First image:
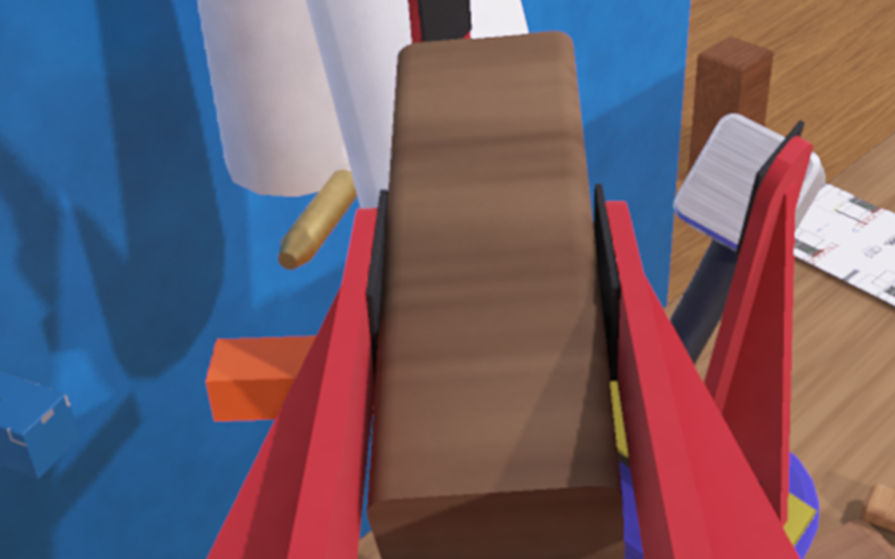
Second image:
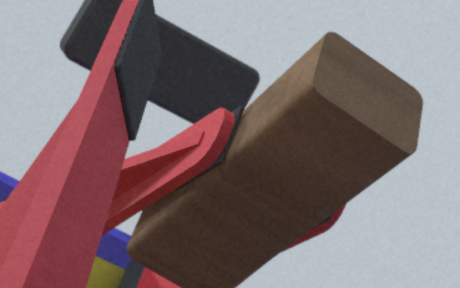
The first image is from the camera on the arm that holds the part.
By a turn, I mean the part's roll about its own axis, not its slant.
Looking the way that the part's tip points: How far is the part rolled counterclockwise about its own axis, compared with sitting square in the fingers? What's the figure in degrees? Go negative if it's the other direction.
4
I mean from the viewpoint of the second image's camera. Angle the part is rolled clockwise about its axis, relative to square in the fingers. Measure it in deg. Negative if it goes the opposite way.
4
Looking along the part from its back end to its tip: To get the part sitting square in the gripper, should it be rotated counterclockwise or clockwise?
Clockwise
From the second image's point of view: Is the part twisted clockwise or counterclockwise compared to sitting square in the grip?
Clockwise
